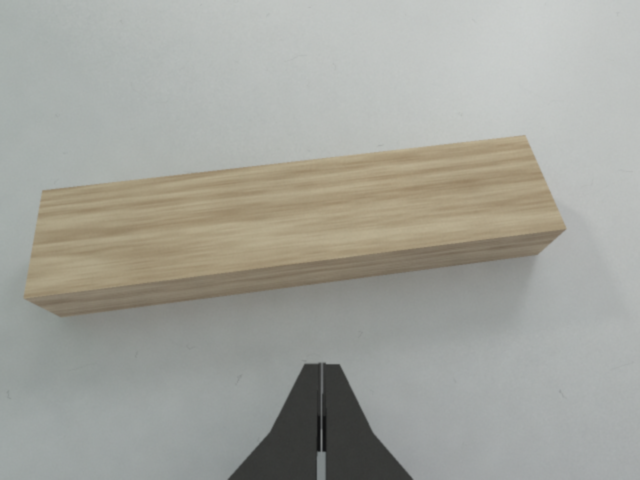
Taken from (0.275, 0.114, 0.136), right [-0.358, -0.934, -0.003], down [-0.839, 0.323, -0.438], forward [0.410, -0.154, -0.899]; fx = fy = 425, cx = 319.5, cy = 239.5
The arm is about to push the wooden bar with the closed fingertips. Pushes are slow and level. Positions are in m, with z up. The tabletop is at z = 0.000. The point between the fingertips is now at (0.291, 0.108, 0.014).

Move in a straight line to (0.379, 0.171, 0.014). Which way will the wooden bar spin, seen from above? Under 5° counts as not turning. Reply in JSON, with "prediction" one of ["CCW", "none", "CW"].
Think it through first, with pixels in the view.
The push goes from (321, 379) to (54, 195).
In the view, it goes mostly left.
The center of mass is at (299, 223). Projected to the push's height, it's at (298, 217).
The push's line passes below the center of mass.
Pushing left, below the center of mass, turns it clockwise.
Answer: {"prediction": "CW"}

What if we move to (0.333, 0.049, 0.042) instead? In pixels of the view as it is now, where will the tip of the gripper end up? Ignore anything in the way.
(466, 139)
